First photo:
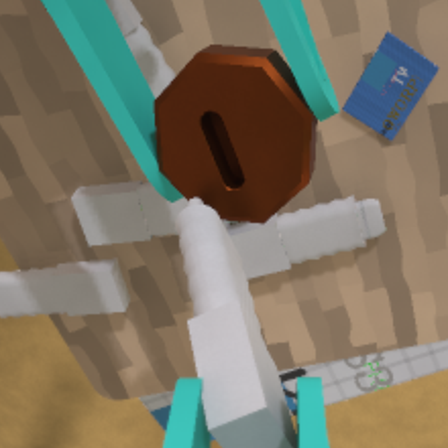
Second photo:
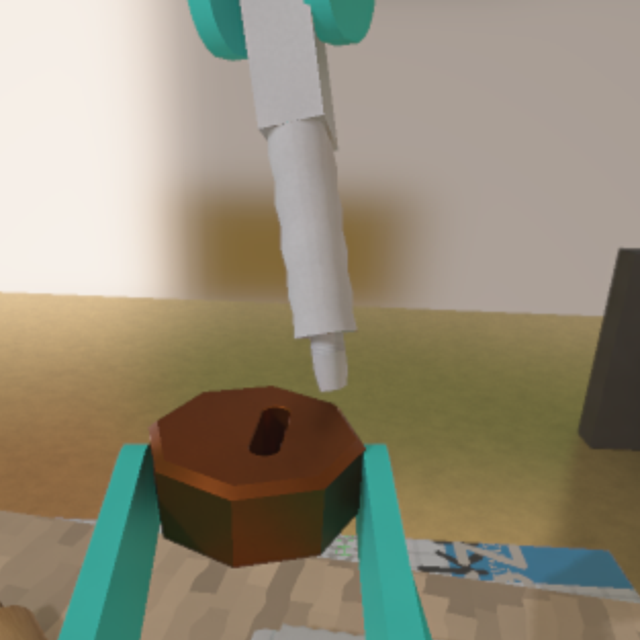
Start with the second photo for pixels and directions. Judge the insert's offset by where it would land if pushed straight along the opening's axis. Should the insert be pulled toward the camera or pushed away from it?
pulled
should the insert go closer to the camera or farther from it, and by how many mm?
closer to the camera, 12.2 mm
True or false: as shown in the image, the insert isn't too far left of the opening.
True
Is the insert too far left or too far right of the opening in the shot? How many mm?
Right, 11.8 mm
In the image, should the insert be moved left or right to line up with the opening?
Left
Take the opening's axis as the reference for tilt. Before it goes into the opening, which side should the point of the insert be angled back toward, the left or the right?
It should be angled back toward the left.
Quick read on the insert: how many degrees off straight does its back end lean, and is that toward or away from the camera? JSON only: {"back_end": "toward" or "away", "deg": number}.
{"back_end": "away", "deg": 23.4}
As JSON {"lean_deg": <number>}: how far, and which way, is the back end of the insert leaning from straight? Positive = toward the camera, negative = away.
{"lean_deg": -23.4}
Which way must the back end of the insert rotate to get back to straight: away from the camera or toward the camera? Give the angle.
Toward the camera, 23.4°
